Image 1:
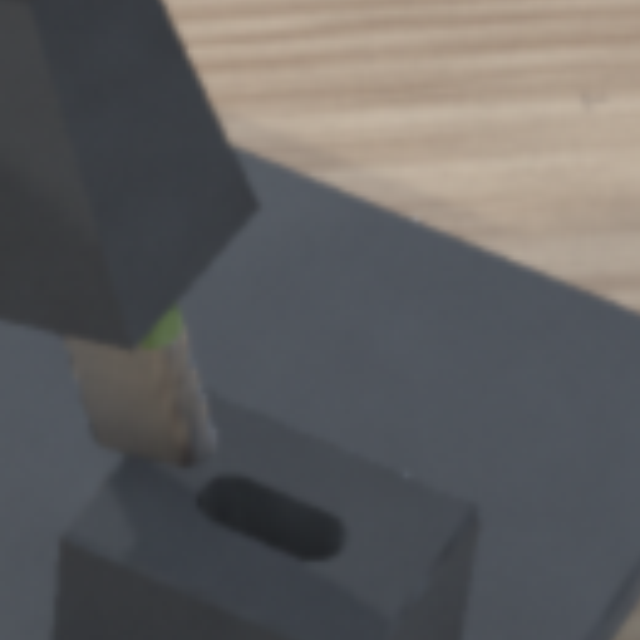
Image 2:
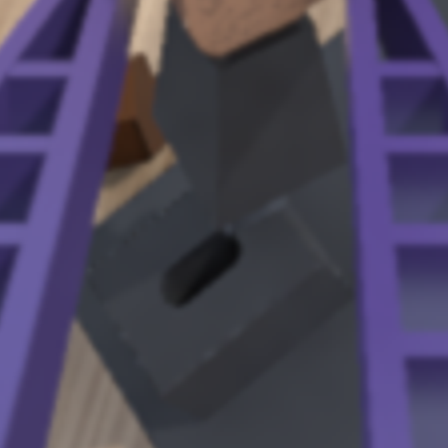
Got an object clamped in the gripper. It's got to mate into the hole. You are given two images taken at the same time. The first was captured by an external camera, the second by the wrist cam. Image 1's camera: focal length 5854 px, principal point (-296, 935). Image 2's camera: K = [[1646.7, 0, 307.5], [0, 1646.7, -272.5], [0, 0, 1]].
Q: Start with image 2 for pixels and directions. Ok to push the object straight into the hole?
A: Not yet. Tilt the object's rear end 14 deg left and 11 deg down in the image, pivoting on its leading end. Turn it 5 deg counterclockwise, as seen from its rear end. Shift the object 6 mm left and 5 mm down in the image. Then slide it straight in.
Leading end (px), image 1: (155, 442)
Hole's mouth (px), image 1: (272, 517)
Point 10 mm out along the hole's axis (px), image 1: (286, 393)
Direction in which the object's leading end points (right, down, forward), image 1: [0.27, 0.71, 0.65]
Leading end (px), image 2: (252, 207)
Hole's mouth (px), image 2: (200, 268)
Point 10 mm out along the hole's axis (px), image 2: (166, 242)
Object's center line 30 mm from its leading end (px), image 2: (243, 35)
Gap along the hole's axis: 2 mm
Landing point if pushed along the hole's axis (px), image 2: (259, 214)
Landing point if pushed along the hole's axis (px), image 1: (152, 472)
